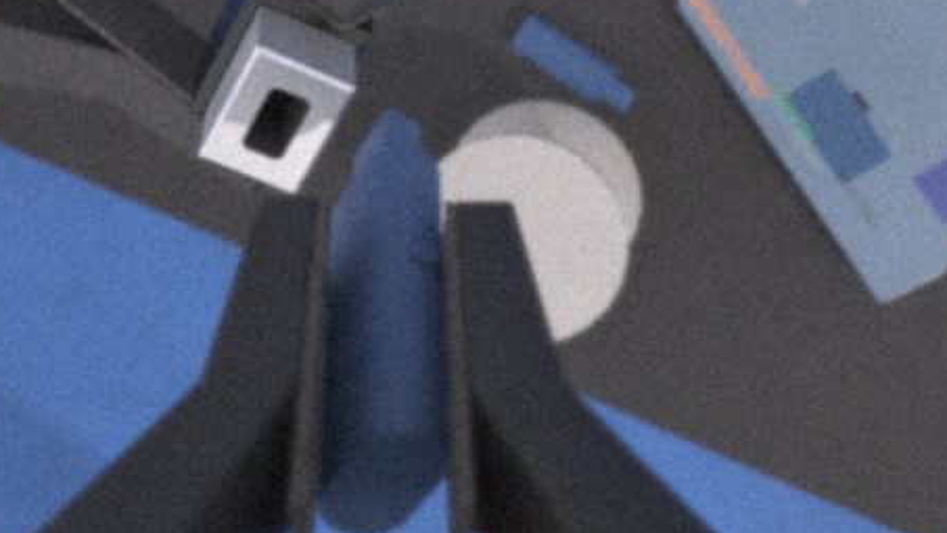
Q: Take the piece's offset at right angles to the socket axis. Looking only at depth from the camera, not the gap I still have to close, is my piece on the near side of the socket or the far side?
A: It's on the near side.

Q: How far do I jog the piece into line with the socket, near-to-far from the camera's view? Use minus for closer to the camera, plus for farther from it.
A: +1.9 mm

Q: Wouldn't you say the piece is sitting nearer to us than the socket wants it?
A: Yes

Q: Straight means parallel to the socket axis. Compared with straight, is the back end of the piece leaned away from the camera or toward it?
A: Away from the camera

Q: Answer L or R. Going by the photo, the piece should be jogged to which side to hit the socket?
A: L

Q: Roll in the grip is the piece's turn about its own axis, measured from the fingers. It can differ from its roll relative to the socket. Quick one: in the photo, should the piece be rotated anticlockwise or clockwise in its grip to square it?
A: It should be rotated anticlockwise in its grip.

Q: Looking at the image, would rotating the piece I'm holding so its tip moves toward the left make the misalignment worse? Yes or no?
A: No
